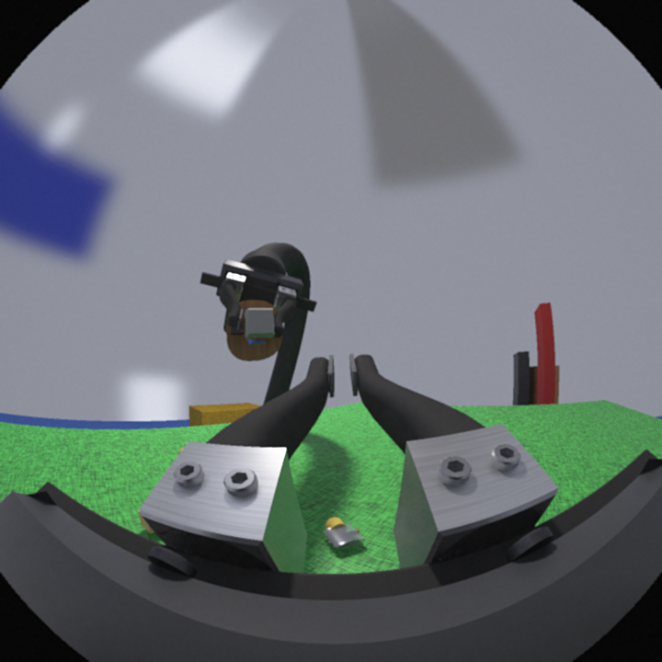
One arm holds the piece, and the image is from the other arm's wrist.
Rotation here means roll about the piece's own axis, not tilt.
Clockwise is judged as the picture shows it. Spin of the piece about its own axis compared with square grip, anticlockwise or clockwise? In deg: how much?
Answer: 15° anticlockwise
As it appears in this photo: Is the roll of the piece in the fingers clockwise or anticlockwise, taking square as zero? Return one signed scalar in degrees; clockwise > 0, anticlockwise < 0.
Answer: -15
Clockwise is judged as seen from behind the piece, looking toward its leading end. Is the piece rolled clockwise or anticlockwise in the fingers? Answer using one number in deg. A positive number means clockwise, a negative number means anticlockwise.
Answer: 15
